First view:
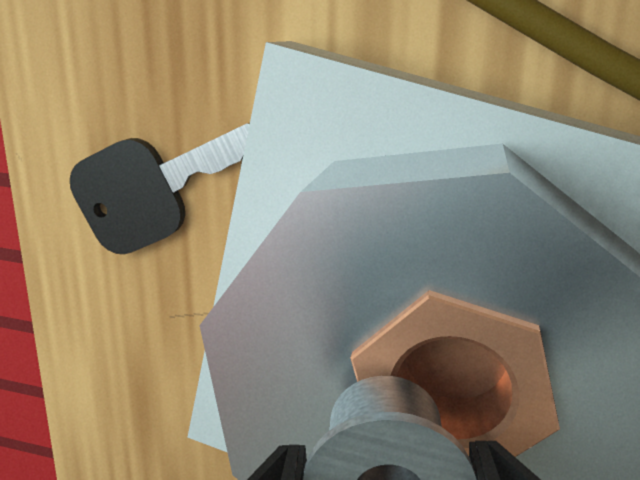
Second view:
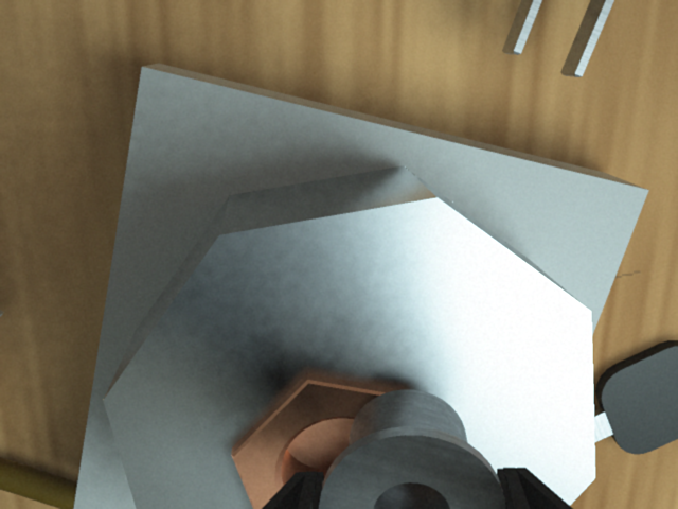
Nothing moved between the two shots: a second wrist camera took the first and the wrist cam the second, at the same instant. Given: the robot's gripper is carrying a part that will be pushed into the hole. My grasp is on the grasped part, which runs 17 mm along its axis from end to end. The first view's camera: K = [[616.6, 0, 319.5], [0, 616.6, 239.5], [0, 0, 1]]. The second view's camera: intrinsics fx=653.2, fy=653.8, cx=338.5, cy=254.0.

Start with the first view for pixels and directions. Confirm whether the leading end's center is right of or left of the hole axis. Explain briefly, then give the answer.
Leading end at (385, 423), hole at (452, 393)
Gap along the axis ≈ 1.7 mm
Pushed straight in, it lands at (386, 418)
Its miss has a component of 61.8 px left
Scale that way ≈ 5.98 px/mm
Offset = 61.8 / 5.98 = 10.3 mm
So: Left
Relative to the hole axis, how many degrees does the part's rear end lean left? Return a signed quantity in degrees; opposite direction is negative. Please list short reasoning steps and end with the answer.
Leading end at (385, 423)
10 mm back along its center line: (387, 462)
If it were straight, that would be at (376, 461)
The difference has a component of 10.7 px right
At about 6.47 px/mm, that's 10.7 / 6.47 = 1.7 mm
Its rear end leans asin(1.7 / 10) = 10° that way, so its leading end points left
So: -10
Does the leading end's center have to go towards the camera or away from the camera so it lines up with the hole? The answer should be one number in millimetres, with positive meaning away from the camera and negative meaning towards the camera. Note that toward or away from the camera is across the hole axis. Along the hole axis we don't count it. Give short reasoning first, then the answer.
The first view: leading end at (385, 423), hole at (452, 393)
The second view: leading end at (407, 441), hole at (339, 472)
Let g be the gap along the axis, d the offset away from the first view's camera, and s the offset to the right in the first view
s ≈ -10.3 mm
In the first view it looks 6.3 mm out along the axis: 0.53 g + 0.85 d + 0.08 s = 6.3
In the second view it looks -2.9 mm out along the axis: 0.6 g - 0.78 d - 0.17 s = -2.9
Solving: g = 1.7 mm, d = 7.3 mm
So: -7.3
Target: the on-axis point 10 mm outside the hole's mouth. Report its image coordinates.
(450, 429)
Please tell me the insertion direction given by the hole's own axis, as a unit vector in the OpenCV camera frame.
[0.23, -0.31, 0.92]
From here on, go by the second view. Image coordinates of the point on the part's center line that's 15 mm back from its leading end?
(411, 504)
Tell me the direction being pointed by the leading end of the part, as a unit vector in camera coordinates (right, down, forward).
[0.07, -0.31, 0.95]
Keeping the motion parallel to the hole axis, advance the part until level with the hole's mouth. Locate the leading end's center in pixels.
(405, 435)
